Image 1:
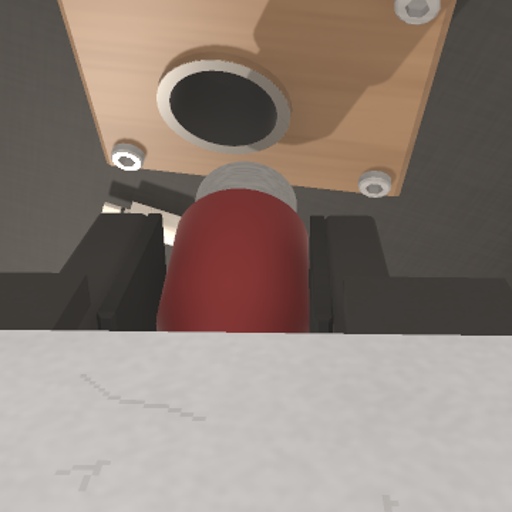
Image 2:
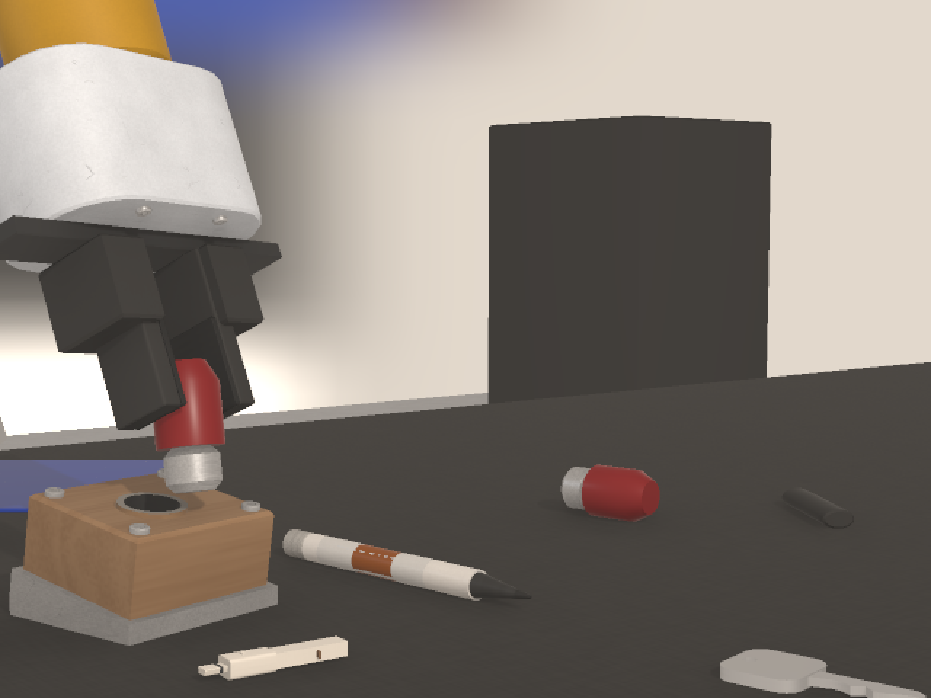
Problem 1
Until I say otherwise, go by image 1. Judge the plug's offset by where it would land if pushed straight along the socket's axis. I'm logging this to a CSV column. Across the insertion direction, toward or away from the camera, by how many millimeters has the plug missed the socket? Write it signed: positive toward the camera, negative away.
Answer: -13.0
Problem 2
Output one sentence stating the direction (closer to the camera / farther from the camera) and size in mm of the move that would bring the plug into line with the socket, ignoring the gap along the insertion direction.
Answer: Move it 13.0 mm closer to the camera.
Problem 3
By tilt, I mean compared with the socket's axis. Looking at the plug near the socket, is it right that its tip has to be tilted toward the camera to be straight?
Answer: Yes
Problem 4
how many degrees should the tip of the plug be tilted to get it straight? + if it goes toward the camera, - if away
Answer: +21°
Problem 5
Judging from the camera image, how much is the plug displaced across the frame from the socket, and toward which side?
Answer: 6.7 mm toward the right
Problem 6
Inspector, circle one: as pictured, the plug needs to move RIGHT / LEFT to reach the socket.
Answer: Left
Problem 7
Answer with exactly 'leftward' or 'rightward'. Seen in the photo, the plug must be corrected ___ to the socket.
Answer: leftward
